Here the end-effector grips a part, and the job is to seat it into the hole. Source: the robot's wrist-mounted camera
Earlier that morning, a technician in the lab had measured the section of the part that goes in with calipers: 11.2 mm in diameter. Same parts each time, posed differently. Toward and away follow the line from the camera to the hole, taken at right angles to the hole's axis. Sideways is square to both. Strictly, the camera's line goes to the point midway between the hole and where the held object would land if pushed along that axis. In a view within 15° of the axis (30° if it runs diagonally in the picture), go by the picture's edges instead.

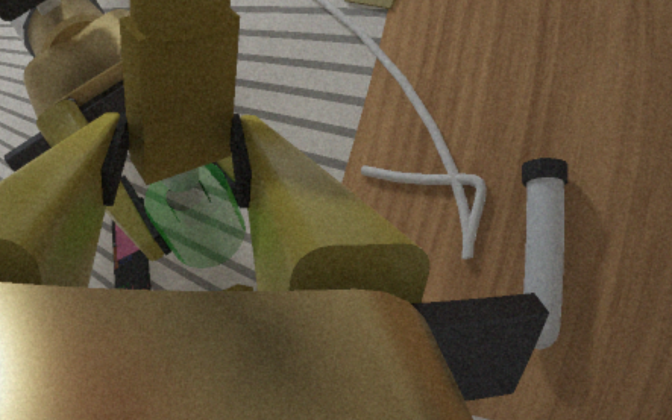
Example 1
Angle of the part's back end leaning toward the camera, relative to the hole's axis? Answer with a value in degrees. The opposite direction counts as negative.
-1
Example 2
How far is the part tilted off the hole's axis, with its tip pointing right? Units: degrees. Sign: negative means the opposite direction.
-20
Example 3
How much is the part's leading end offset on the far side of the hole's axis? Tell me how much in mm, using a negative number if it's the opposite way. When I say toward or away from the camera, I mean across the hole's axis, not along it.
2.4
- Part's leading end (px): (180, 178)

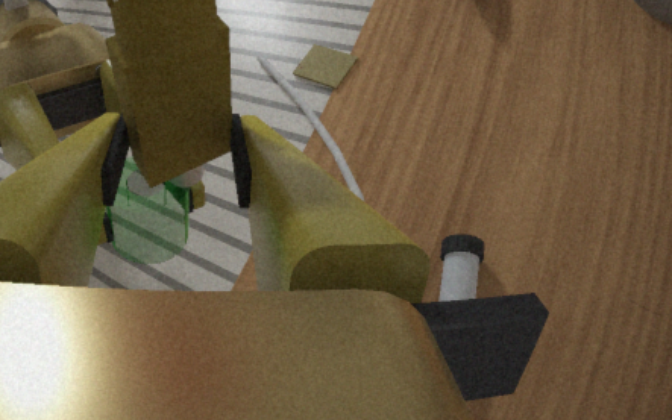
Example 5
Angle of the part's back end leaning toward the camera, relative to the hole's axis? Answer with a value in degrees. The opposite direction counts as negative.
9
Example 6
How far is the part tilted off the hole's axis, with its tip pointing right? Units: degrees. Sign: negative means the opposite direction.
5
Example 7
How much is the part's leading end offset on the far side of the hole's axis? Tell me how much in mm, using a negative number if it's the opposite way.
0.4
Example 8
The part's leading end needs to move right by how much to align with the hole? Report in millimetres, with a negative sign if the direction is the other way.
-11.7
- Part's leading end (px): (185, 172)

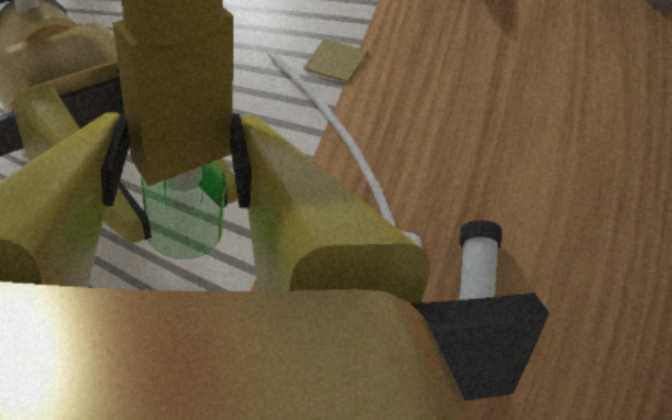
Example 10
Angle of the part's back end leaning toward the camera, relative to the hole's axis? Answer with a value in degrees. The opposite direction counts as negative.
1
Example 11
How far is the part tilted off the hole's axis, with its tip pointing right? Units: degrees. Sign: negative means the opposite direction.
2
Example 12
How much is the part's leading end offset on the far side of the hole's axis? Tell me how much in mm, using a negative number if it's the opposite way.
-4.2
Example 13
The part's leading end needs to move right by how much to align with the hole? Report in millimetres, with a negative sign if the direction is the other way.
0.1
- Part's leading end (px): (183, 178)

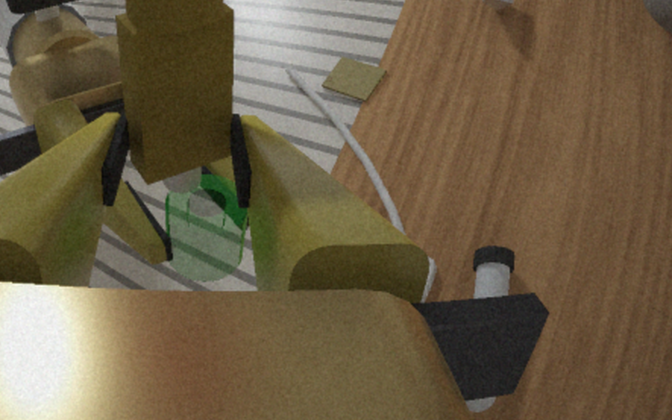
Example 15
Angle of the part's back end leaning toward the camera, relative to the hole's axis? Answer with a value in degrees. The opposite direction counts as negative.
-3
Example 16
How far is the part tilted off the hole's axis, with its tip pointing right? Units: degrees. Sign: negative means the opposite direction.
2
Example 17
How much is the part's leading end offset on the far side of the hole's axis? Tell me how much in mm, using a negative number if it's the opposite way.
-1.4
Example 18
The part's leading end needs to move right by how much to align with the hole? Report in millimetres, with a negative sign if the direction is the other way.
7.6
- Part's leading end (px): (181, 180)

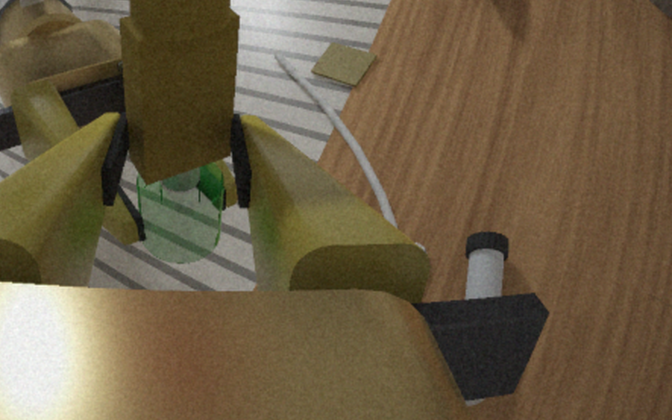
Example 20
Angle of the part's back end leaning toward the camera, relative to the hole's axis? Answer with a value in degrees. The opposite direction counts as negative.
0
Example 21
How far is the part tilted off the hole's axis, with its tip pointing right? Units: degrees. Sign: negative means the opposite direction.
0
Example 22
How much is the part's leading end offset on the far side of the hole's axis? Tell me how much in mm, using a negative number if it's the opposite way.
0.0
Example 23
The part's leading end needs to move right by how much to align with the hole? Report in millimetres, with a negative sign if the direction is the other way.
0.0
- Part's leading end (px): (180, 178)
